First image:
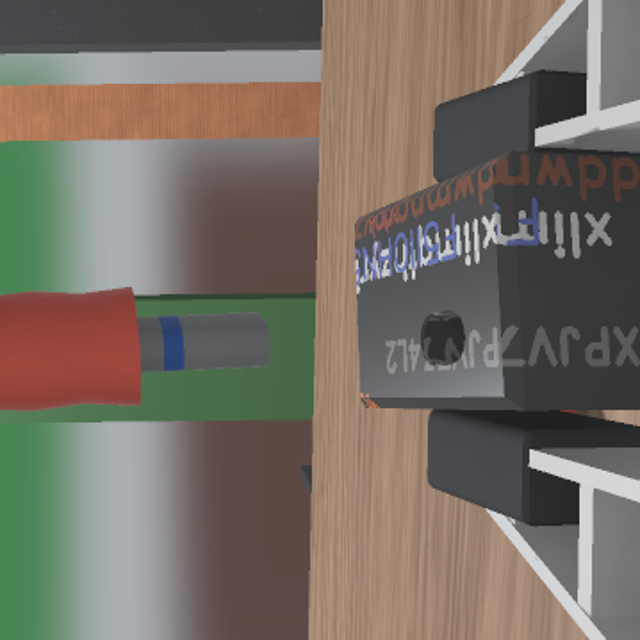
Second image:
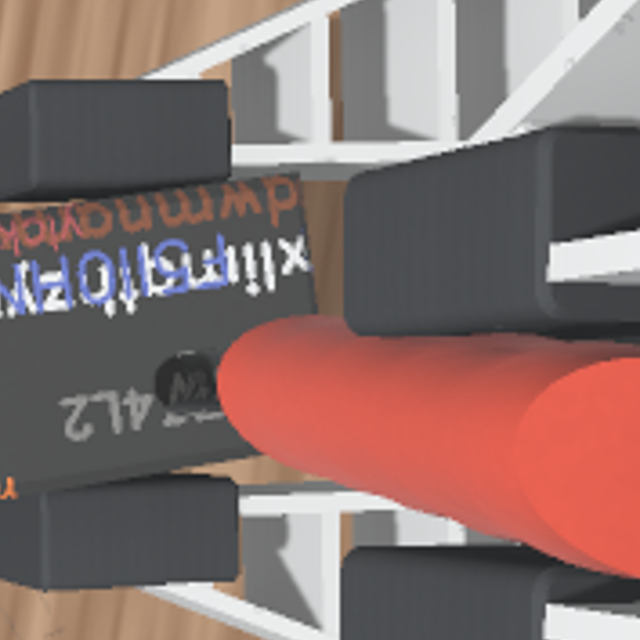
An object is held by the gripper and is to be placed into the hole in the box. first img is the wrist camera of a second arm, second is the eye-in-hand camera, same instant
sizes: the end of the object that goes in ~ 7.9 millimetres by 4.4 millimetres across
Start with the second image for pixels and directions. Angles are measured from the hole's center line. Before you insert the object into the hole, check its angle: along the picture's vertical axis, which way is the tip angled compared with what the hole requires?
Up
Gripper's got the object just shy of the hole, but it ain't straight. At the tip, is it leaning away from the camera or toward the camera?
Away
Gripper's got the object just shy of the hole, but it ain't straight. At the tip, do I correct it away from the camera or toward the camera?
Toward
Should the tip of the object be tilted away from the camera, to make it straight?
No
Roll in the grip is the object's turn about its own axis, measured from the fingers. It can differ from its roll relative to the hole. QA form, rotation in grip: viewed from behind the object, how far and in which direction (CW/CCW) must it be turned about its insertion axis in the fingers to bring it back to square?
14° CCW
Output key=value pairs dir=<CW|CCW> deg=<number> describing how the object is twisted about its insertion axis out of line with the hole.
dir=CW deg=23
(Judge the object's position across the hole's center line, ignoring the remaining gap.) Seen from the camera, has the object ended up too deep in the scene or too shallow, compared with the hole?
Too shallow
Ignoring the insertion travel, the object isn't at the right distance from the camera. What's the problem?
It's too close to the camera.
